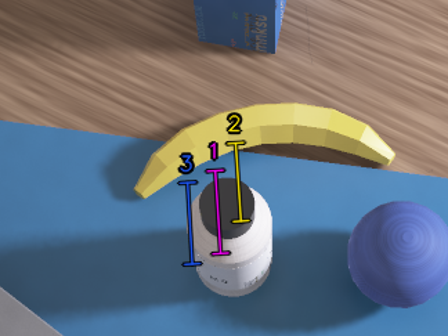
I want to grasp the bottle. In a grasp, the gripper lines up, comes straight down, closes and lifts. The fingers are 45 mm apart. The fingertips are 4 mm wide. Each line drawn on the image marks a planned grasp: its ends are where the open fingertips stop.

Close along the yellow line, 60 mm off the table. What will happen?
A finger hits the bottle on the way in.
